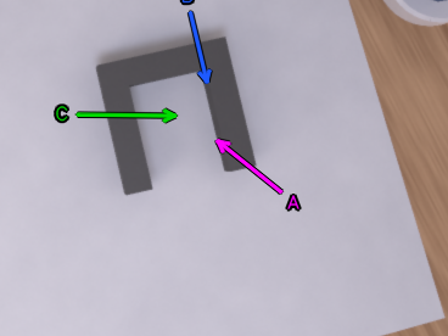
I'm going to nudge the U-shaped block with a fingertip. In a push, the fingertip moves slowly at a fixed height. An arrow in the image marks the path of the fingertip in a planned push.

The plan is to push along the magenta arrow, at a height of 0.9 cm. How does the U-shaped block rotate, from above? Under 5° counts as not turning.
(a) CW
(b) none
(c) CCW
b
